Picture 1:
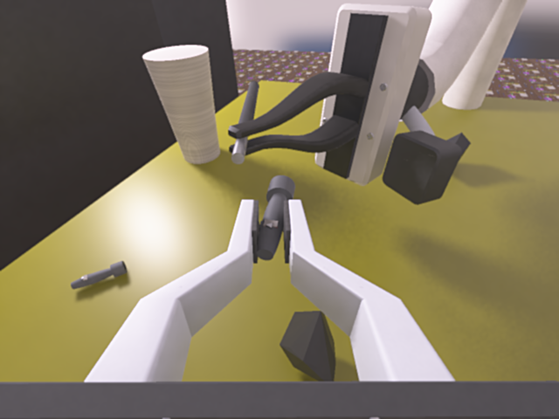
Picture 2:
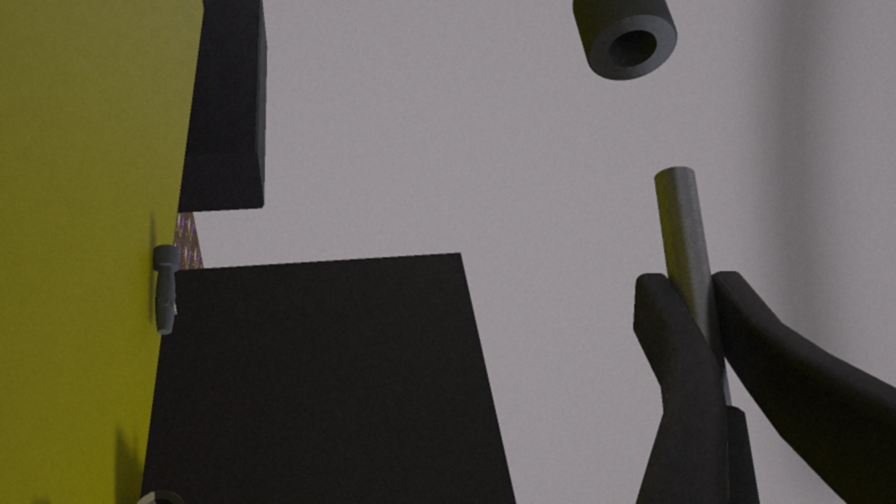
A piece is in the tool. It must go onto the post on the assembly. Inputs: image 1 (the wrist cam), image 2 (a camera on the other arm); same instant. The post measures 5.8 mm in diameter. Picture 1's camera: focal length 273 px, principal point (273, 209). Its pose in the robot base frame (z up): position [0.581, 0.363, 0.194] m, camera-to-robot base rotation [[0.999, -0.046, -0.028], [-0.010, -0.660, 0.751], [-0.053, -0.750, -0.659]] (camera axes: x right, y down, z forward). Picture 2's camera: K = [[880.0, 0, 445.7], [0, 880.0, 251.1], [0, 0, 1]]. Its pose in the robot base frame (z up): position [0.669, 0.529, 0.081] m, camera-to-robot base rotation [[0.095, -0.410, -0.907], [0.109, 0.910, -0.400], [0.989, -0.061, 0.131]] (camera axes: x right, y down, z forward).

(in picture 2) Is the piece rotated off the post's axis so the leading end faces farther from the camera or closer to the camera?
closer

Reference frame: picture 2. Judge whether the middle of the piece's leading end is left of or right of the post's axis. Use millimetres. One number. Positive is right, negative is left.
-3.1

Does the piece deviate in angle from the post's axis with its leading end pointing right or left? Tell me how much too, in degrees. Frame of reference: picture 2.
8 degrees right

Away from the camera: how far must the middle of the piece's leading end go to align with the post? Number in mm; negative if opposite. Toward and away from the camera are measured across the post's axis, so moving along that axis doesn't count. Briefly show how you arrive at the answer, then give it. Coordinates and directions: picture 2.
Picture 2: leading end at (632, 49), post at (674, 176)
Picture 1: leading end at (282, 185), post at (237, 158)
Let g be the gap along the axis, d the offset away from picture 2's camera, and s the offset to the right in picture 2
s ≈ -3.1 mm
In picture 2 it looks 16.6 mm out along the axis: 0.89 g - 0.46 d - 0.01 s = 16.6
In picture 1 it looks 22.3 mm across the axis (right is positive): -1.0 d + 0.05 s = 22.3
Solving: g = 7.0 mm, d = -22.5 mm
=> 22.5

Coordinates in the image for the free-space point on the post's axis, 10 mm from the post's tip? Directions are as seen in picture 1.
(235, 168)

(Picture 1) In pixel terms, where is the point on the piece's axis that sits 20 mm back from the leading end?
(275, 214)

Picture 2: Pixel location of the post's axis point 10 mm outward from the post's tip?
(665, 117)

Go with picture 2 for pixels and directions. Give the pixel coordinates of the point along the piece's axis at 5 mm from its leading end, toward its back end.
(623, 22)

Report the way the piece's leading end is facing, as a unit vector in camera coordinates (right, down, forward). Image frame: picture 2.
[0.11, 0.82, -0.56]

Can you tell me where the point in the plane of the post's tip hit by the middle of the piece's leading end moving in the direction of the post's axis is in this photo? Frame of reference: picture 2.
(638, 95)

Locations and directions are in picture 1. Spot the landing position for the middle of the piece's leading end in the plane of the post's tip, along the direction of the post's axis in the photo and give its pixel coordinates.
(282, 177)
